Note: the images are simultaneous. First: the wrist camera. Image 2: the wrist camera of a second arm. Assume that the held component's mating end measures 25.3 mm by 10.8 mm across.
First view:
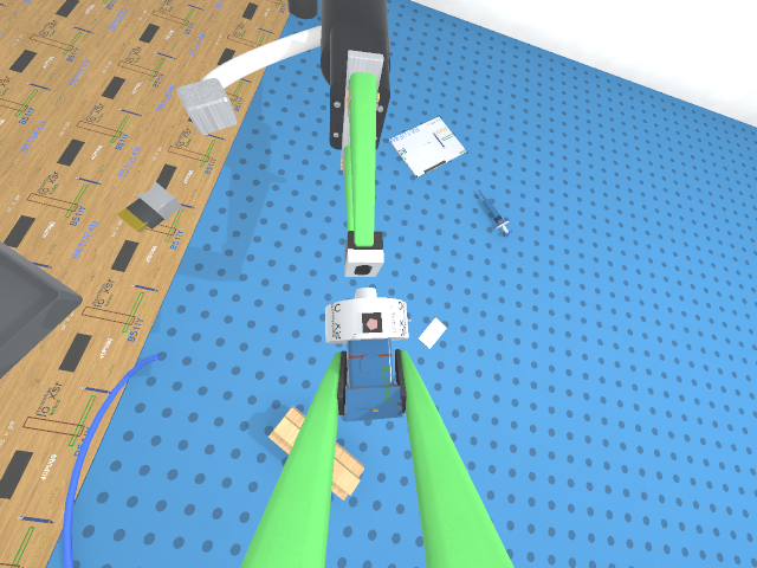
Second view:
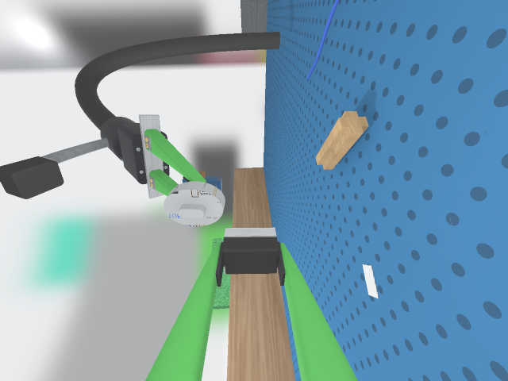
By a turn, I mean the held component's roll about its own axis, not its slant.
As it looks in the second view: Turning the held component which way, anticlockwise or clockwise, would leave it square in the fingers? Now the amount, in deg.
clockwise, 6°
